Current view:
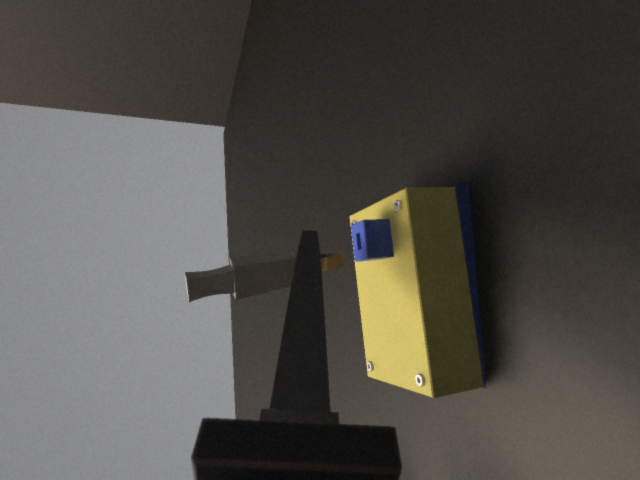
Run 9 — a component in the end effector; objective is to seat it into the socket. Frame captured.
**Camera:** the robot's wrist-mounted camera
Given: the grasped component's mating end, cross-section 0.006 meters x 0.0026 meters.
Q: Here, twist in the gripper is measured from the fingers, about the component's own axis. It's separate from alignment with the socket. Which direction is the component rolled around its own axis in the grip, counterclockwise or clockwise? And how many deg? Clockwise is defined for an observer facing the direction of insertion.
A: Hard to tell from this view: somewhere between 2° clockwise and 28° counterclockwise. A closer look or another angle would help.

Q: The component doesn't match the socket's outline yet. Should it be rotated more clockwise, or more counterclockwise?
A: It should be rotated more counterclockwise.

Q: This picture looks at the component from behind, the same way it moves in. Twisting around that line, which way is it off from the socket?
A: Clockwise.

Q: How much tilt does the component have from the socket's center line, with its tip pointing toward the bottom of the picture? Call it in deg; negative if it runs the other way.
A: -5

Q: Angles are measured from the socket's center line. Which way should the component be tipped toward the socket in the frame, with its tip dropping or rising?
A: dropping
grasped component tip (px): [342, 259]
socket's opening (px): [358, 241]
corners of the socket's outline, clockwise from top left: [356, 233], [359, 232], [361, 248], [357, 250]
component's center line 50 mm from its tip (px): [212, 282]
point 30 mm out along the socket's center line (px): [285, 245]
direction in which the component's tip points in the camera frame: [0.92, -0.15, 0.36]
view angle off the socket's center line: 64°
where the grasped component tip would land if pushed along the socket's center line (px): [359, 258]
